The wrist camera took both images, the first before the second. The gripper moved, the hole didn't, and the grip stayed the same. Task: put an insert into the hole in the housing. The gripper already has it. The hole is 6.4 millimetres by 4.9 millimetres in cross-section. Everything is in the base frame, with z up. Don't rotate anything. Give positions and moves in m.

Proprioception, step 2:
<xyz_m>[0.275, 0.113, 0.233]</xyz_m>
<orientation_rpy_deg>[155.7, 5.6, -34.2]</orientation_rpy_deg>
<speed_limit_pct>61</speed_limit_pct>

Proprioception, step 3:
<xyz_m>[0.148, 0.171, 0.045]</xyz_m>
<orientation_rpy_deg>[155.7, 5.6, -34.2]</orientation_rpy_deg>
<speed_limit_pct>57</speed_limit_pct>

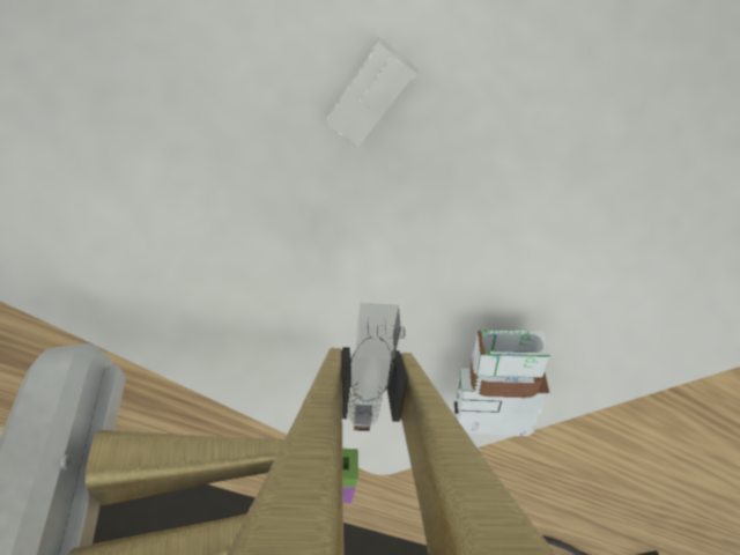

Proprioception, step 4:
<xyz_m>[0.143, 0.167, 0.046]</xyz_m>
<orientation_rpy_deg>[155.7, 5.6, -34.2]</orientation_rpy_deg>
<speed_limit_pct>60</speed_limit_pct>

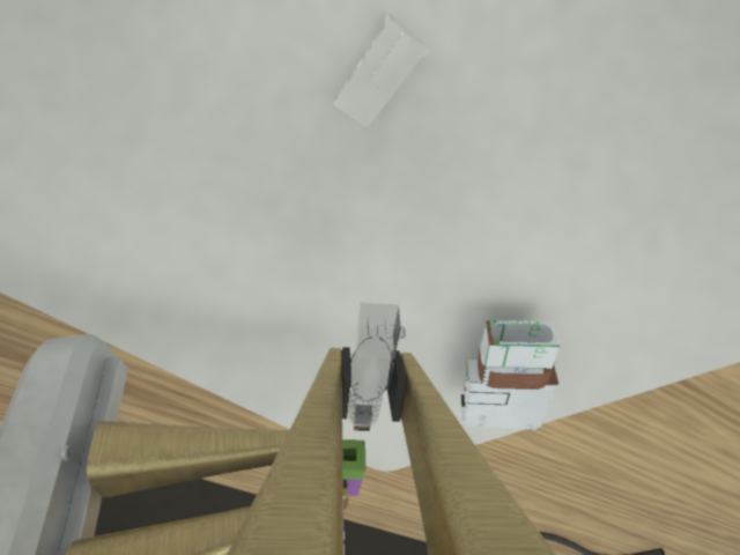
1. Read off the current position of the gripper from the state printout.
[0.143, 0.167, 0.046]
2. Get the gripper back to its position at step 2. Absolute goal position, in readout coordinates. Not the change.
[0.275, 0.113, 0.233]
